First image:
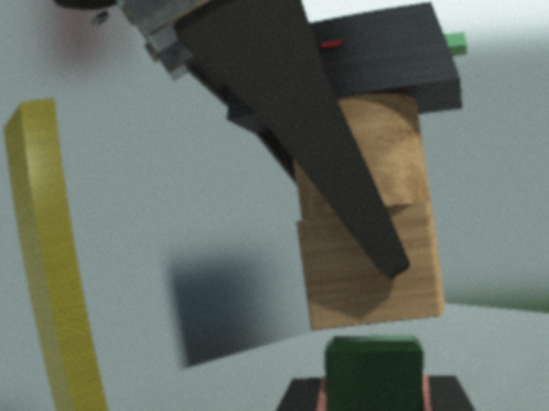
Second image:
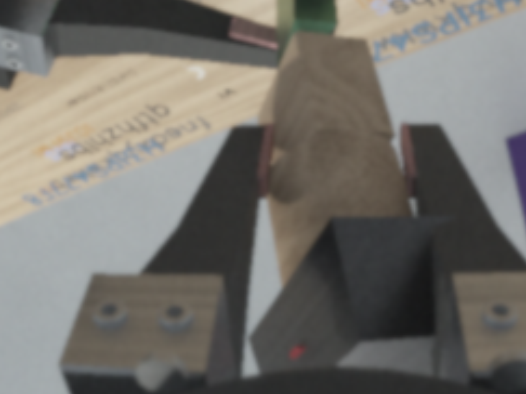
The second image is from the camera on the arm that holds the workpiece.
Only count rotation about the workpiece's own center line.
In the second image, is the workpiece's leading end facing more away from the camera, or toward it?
Away
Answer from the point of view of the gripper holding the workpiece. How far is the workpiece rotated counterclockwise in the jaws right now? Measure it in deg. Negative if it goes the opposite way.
-21
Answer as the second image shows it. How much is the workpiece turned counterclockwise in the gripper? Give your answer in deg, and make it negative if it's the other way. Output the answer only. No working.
-21
